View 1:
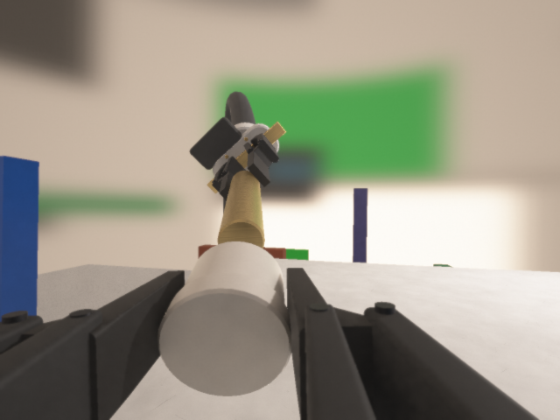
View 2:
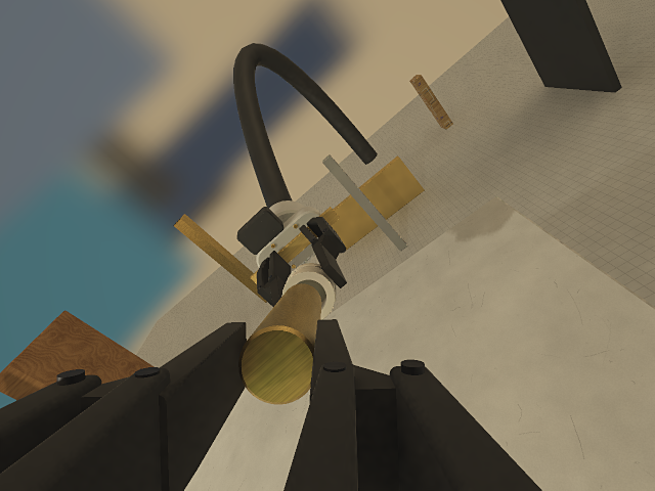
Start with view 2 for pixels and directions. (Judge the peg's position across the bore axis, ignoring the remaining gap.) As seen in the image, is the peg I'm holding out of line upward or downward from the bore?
upward

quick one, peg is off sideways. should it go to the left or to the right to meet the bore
to the right

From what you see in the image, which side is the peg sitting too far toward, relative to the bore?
The left

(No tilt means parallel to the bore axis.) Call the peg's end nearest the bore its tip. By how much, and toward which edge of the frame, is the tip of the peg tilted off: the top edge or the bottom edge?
4° toward the bottom edge

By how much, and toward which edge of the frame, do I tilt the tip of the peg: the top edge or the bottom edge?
4° toward the top edge
